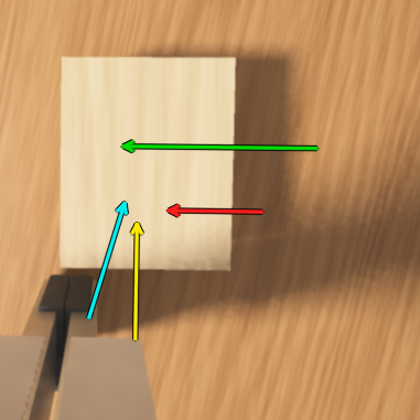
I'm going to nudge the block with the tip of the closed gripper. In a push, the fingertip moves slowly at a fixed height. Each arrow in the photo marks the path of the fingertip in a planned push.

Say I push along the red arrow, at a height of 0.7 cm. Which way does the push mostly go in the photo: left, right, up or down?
left

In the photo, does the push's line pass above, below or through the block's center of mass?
Below it

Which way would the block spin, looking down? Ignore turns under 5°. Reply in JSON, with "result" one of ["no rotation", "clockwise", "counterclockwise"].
{"result": "clockwise"}
